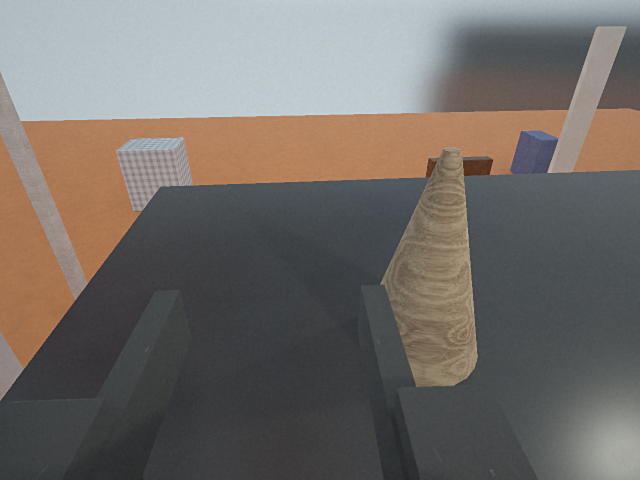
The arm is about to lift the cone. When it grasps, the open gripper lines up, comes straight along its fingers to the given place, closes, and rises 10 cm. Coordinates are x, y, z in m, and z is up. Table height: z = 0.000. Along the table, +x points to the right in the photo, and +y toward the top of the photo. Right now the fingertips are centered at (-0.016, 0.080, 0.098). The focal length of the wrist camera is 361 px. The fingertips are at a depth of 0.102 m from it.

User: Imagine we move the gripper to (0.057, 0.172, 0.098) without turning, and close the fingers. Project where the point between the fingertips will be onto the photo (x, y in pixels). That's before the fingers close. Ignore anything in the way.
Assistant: (439, 183)

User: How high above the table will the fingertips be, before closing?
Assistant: 0.098 m

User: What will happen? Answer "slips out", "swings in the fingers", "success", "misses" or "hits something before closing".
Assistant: success

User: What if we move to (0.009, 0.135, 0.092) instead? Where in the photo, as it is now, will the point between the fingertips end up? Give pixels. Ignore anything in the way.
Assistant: (349, 230)

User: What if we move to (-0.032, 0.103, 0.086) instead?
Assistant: (237, 288)

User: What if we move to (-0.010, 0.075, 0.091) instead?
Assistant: (296, 339)

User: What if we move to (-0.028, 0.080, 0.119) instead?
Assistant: (220, 244)

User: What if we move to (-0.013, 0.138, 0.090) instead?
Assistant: (297, 230)
